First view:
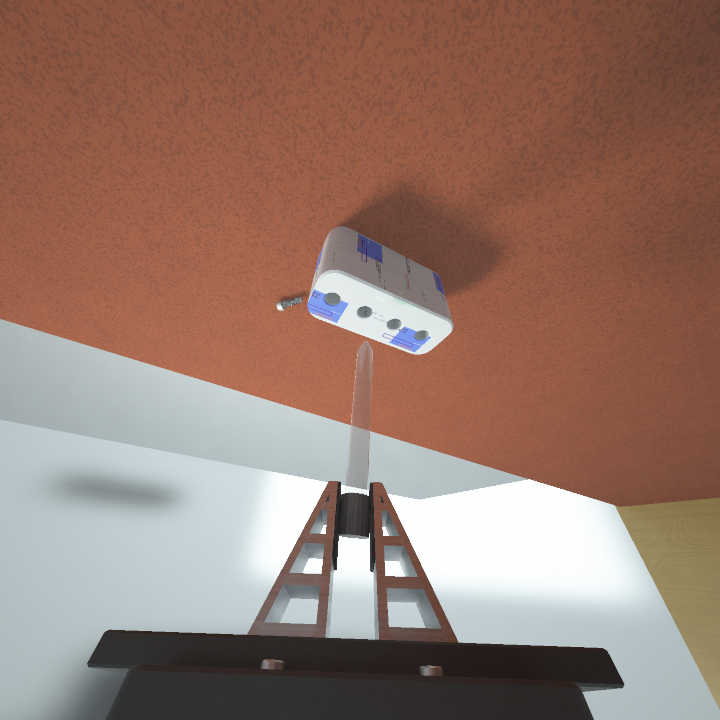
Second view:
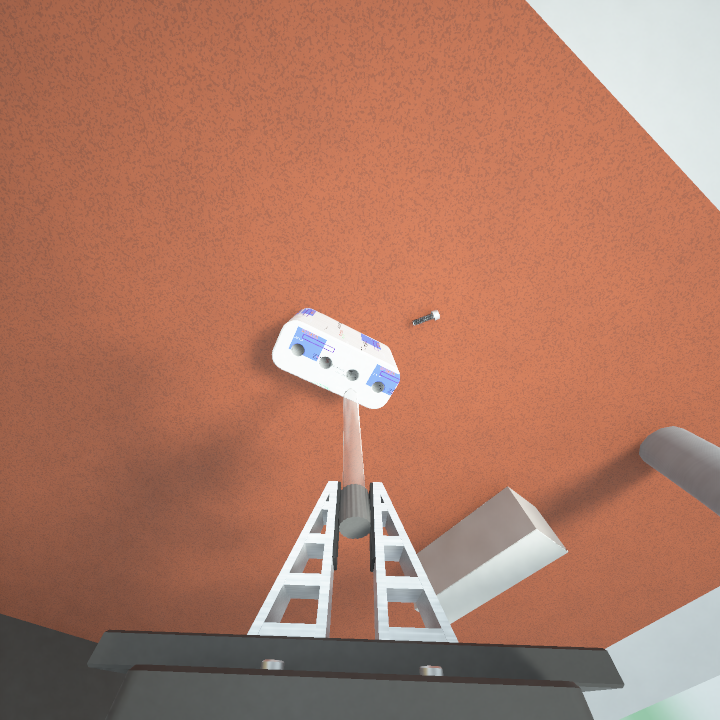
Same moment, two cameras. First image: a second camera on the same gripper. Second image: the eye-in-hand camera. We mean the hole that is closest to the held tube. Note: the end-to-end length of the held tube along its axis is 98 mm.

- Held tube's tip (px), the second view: (350, 389)
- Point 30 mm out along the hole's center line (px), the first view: (364, 346)
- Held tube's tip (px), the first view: (365, 341)
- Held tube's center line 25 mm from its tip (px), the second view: (351, 409)
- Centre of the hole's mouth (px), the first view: (364, 312)
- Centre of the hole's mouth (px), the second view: (352, 375)
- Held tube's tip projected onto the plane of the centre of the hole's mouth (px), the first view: (366, 313)
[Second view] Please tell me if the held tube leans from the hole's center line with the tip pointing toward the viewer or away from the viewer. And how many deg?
Toward, 2°
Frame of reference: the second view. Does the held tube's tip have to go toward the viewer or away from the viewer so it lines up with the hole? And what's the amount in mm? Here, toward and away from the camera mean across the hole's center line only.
Away, 0.9 mm
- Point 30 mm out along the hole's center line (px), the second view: (351, 393)
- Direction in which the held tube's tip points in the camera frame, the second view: [-0.03, -0.37, 0.93]
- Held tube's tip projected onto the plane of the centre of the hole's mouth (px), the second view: (350, 374)
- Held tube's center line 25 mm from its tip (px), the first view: (363, 374)
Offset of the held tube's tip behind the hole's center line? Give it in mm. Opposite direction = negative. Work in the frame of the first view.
1.0
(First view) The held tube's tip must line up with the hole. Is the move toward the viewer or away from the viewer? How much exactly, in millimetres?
Toward, 1.0 mm
